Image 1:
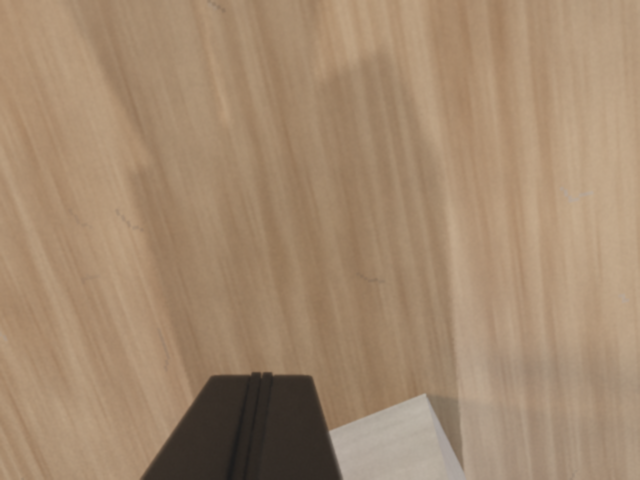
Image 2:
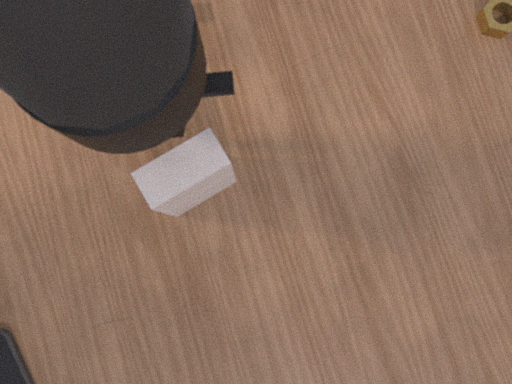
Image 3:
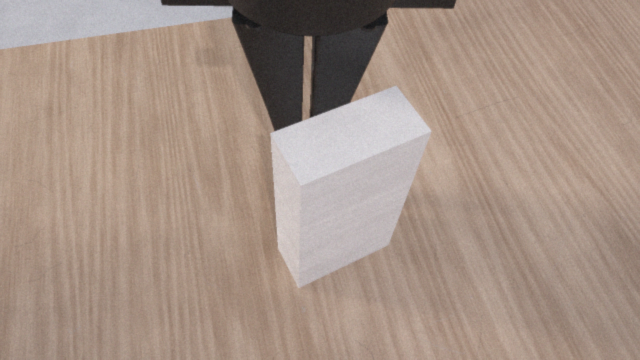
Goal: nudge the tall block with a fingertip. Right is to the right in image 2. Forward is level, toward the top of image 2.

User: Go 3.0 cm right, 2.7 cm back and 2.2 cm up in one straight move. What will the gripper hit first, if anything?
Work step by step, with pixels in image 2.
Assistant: Path of the gripper's tip: [171, 133] to [212, 167]
Height above the table: 2.1 cm to 4.2 cm
After 1.3 cm, a finger hits the tall block at [200, 134].
Answer: The tall block
